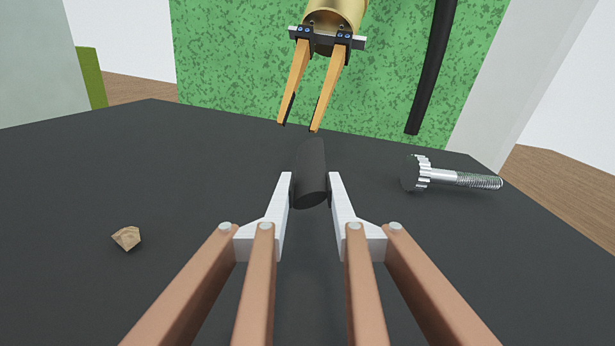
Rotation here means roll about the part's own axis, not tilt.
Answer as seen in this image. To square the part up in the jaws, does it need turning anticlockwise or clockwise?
clockwise

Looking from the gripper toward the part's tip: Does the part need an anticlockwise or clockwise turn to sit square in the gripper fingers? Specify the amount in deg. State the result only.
30.2° clockwise

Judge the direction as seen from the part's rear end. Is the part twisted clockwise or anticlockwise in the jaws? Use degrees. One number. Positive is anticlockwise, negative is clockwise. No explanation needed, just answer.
30.2
